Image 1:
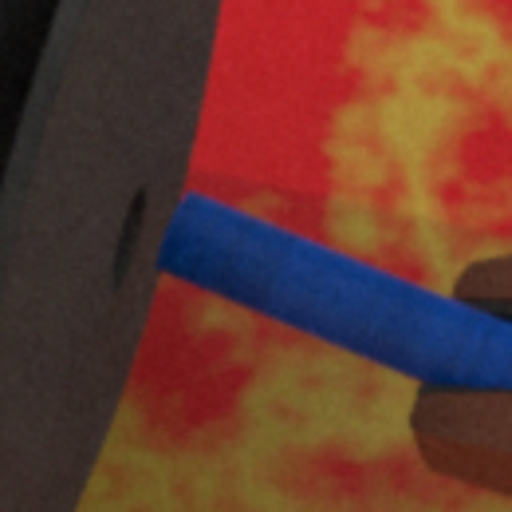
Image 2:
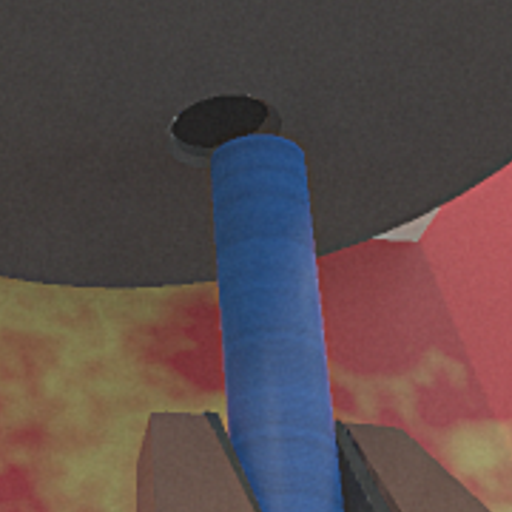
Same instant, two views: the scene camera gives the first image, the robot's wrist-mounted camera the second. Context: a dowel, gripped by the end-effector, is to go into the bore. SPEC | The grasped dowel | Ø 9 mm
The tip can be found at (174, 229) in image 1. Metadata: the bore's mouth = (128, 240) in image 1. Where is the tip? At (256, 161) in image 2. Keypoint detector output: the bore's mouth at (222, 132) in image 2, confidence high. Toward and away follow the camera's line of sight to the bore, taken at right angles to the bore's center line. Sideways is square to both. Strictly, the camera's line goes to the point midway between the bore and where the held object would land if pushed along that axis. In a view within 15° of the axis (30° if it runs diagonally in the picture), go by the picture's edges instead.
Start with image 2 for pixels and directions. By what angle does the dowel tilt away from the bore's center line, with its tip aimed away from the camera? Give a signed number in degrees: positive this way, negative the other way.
-1
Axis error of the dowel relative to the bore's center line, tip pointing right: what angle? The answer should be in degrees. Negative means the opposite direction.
8
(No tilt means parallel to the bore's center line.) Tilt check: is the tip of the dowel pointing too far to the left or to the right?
right
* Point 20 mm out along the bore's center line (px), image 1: (315, 290)
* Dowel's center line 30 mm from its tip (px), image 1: (444, 344)
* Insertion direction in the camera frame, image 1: [-0.92, -0.26, 0.29]
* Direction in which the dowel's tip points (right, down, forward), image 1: [-0.88, -0.39, 0.28]
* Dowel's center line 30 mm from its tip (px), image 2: (280, 424)
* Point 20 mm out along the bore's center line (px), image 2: (263, 287)
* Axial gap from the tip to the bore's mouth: 4 mm
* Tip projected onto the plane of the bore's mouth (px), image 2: (248, 131)
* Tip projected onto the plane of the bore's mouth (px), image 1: (136, 219)
